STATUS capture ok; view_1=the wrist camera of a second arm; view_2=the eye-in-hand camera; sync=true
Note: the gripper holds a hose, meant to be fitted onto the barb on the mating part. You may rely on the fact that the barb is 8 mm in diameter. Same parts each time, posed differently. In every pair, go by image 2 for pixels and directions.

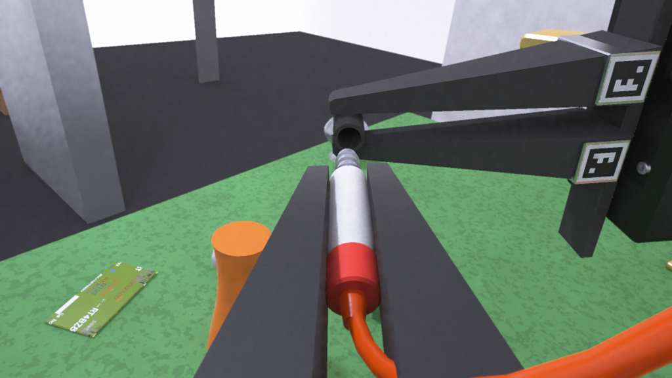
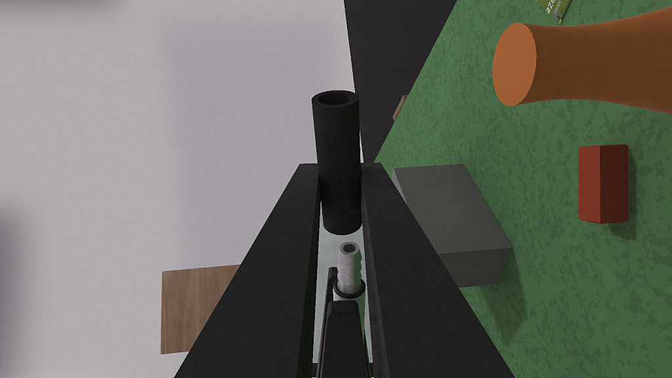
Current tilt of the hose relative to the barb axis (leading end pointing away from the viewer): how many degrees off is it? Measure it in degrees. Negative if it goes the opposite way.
0

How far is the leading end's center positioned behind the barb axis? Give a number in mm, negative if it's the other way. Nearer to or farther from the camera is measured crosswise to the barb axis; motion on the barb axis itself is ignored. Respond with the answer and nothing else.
-1.0

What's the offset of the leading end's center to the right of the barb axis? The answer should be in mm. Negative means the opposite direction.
-2.0
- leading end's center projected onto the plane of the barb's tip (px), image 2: (342, 250)

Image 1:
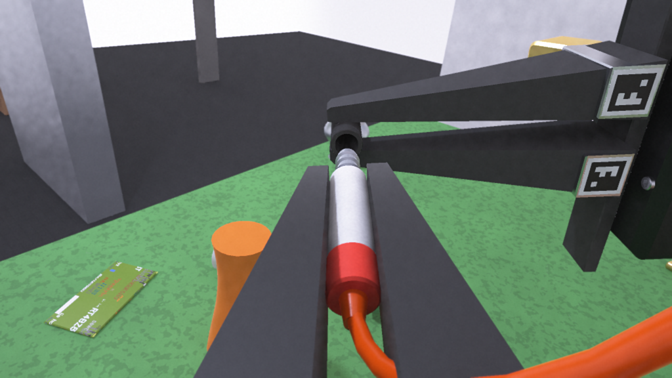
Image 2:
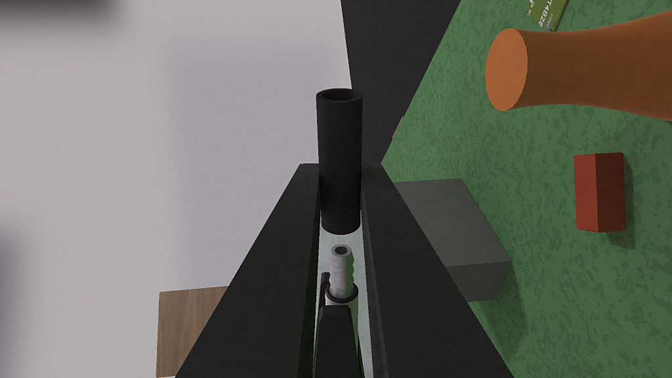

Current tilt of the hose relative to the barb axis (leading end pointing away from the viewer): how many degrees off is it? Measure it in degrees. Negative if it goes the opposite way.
0

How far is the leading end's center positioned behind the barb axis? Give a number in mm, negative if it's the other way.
0.0

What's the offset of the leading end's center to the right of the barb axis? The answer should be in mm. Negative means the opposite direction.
0.0
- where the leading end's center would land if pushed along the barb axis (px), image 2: (341, 250)

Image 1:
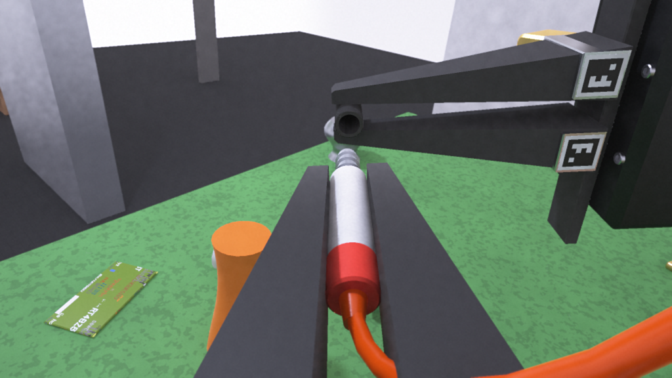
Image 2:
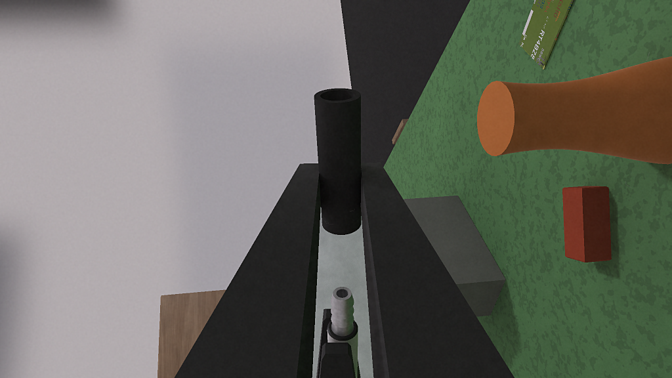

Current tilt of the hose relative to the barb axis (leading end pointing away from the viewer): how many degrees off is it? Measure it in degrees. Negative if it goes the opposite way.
0

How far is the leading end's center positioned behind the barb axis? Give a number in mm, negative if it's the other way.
-1.3

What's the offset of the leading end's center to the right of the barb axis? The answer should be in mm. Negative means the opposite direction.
0.1
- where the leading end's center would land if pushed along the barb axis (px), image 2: (342, 296)

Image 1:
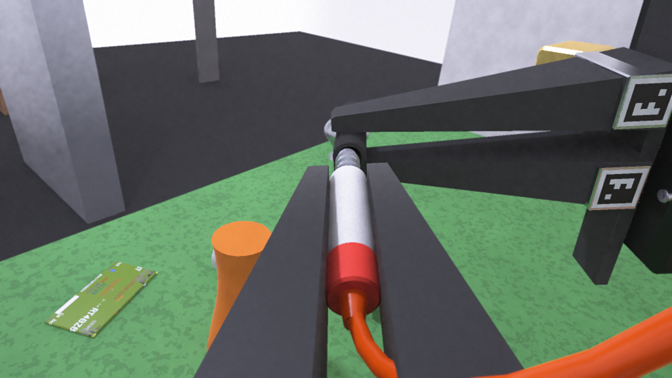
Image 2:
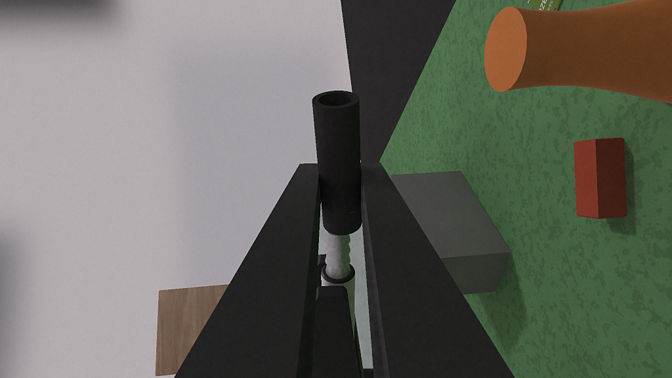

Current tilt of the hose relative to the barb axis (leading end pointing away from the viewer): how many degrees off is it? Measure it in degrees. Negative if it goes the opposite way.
4

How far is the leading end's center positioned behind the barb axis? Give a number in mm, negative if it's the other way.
-0.7

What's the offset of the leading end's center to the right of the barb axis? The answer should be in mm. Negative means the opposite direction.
1.6
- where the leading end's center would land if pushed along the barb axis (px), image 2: (342, 230)

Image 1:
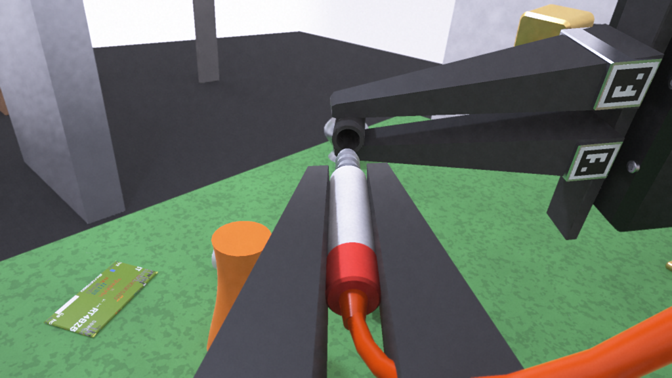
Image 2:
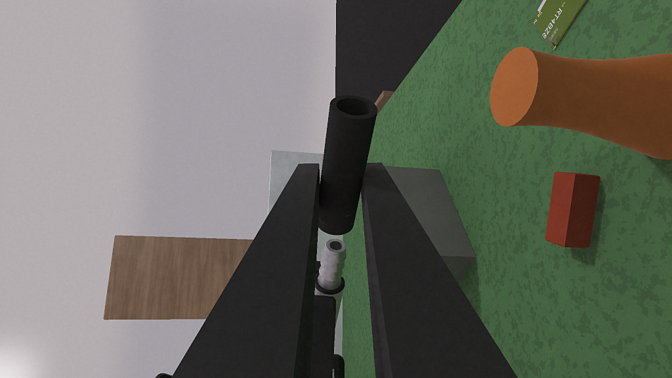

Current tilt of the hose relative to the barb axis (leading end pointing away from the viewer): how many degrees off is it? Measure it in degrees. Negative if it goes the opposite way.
4

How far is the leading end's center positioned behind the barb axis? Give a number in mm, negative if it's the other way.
-0.8

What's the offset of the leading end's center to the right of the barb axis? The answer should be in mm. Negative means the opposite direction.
-1.7
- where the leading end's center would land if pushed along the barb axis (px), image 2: (330, 246)
